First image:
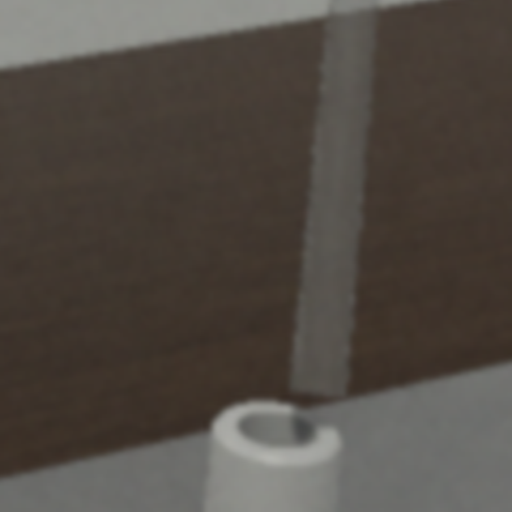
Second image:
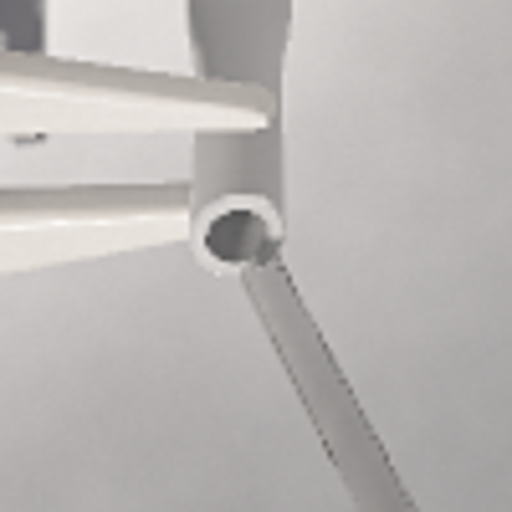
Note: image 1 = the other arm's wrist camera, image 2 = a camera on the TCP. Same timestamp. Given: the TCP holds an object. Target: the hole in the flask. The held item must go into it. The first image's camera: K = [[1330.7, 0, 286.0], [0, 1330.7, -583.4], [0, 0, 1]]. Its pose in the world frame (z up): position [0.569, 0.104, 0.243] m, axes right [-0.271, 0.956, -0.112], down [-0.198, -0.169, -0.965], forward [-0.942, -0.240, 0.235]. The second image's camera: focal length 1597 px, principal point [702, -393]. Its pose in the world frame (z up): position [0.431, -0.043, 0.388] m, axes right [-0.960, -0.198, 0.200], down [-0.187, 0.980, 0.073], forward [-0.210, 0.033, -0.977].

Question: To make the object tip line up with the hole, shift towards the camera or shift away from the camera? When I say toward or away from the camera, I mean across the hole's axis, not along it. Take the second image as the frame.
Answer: towards
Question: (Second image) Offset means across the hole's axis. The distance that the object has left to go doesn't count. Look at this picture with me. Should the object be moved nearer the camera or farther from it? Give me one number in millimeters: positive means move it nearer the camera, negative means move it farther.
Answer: +3.4 mm
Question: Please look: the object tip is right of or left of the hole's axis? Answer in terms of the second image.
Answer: right
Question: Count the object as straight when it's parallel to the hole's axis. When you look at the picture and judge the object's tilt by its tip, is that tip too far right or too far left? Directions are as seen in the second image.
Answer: The tip is too far left.
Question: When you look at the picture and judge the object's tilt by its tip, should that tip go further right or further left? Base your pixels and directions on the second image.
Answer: The tip should go further right.
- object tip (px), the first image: [317, 393]
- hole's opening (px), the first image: [277, 429]
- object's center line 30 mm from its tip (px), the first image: [348, 59]
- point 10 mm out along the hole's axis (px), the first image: [287, 309]
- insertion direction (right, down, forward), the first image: [-0.10, 0.95, -0.29]
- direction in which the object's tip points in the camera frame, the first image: [-0.13, 0.82, -0.55]
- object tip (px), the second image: [260, 269]
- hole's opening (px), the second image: [237, 236]
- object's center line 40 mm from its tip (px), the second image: [374, 487]
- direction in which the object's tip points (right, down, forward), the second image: [-0.54, -0.27, 0.80]
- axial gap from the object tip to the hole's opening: 2.5 mm
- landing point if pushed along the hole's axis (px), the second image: [260, 256]
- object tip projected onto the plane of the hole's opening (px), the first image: [315, 422]
